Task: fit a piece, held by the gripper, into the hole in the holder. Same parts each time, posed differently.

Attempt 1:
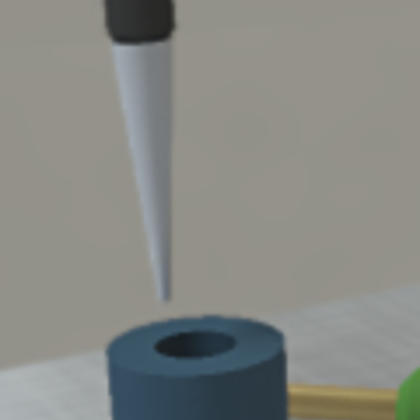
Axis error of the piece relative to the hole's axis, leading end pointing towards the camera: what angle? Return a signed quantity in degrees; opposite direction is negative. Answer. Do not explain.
0.8
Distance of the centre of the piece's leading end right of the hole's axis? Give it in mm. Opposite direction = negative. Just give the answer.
-3.5

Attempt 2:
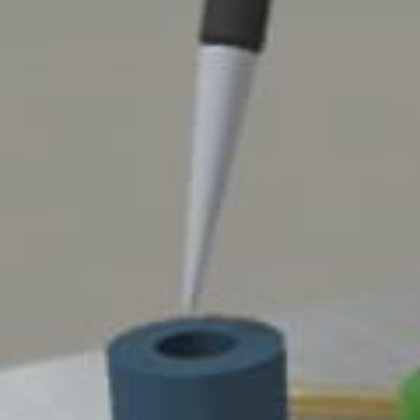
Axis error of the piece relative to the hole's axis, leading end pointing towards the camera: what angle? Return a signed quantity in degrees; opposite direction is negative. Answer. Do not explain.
21.1
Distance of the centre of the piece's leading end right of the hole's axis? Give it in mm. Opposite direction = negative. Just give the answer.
-0.5

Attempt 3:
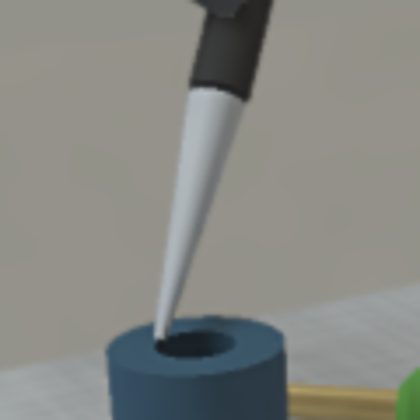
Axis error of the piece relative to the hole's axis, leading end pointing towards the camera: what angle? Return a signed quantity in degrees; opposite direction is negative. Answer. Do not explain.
30.9
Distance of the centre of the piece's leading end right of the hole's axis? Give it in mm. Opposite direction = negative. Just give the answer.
-4.5

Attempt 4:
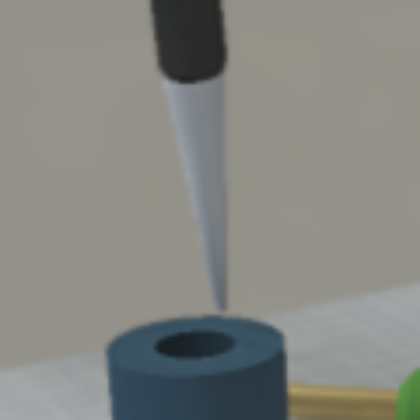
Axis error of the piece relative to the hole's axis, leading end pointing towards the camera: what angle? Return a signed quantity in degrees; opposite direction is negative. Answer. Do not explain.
-11.4
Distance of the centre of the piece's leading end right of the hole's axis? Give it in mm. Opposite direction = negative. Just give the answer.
3.7

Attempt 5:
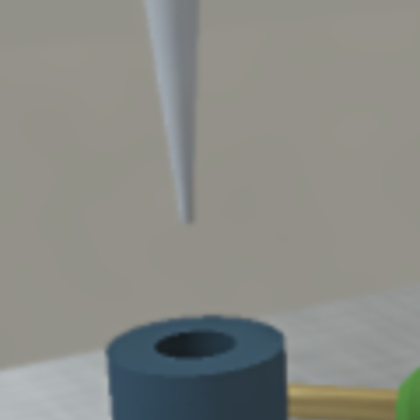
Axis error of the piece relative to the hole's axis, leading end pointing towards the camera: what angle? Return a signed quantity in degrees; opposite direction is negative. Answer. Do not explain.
0.0
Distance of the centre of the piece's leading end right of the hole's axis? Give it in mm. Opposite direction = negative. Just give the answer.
0.0

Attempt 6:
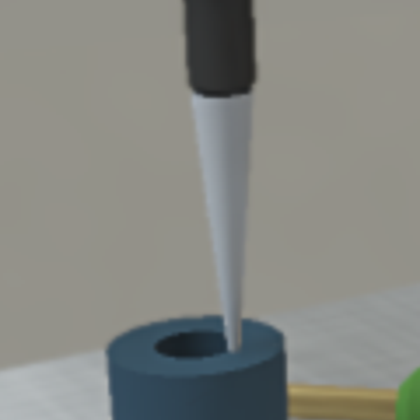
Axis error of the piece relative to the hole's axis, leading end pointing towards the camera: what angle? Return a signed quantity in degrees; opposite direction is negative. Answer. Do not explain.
0.3
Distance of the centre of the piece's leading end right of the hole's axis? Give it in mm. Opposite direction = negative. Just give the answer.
4.9

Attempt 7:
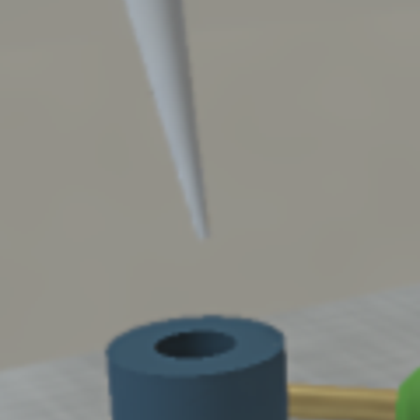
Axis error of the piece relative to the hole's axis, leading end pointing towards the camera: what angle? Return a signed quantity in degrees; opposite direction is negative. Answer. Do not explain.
14.0
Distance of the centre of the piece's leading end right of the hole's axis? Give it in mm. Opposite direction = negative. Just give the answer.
1.9

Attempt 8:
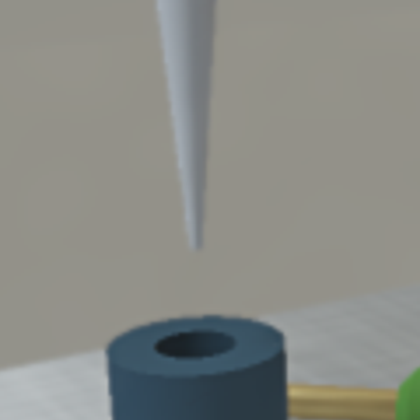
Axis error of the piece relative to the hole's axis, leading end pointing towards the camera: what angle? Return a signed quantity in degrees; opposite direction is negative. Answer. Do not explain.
2.6
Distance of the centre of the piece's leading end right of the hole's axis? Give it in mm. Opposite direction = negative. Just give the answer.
0.9
